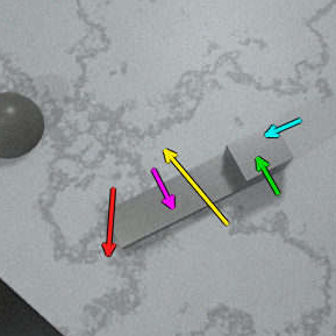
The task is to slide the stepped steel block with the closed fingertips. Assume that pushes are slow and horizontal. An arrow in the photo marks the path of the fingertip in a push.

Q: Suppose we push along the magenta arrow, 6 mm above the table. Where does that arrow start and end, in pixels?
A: From (153, 170) to (172, 206)

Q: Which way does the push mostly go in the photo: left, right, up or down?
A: down

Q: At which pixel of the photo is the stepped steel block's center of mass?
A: (218, 177)

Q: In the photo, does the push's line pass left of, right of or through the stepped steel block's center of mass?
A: Left of it

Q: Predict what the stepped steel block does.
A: It slides, and turns counterclockwise by about 20° (seen from above).
